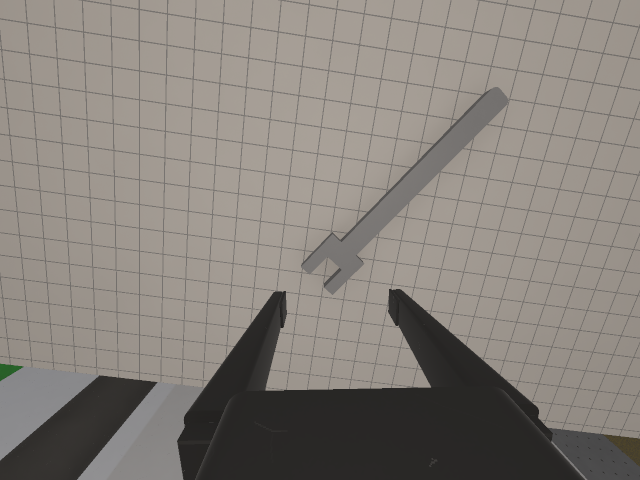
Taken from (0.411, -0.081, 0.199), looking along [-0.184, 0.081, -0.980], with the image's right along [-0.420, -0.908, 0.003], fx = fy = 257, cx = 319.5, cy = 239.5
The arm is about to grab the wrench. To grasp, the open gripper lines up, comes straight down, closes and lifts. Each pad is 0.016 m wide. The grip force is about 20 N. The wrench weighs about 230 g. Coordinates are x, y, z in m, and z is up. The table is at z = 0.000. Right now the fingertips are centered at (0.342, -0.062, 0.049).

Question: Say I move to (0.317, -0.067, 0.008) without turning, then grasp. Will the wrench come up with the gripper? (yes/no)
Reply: no

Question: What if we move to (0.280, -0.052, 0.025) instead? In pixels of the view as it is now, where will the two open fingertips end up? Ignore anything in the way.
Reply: (314, 362) and (398, 360)

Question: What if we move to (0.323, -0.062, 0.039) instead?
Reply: (300, 319) and (394, 317)
